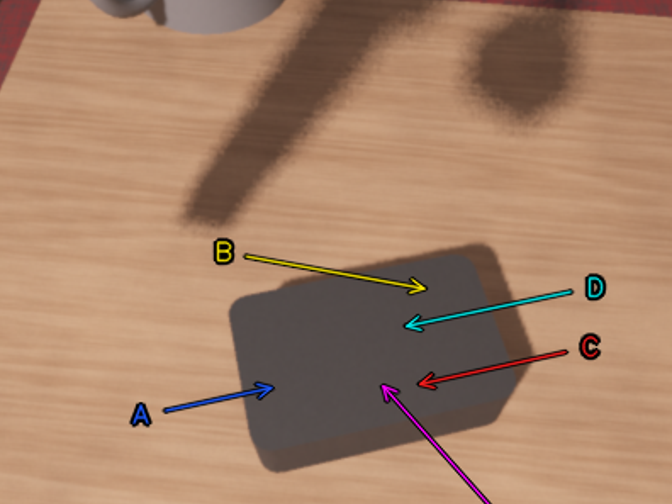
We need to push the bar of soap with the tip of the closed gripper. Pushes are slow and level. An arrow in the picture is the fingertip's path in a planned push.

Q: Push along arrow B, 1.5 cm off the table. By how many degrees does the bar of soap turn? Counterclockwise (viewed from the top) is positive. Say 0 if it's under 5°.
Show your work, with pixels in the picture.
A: The push goes from (246, 256) to (424, 288).
In the picture, it goes mostly right.
The center of mass is at (368, 361).
The push's line passes above the center of mass.
Pushing right, above the center of mass, turns it clockwise.
Answer: -17
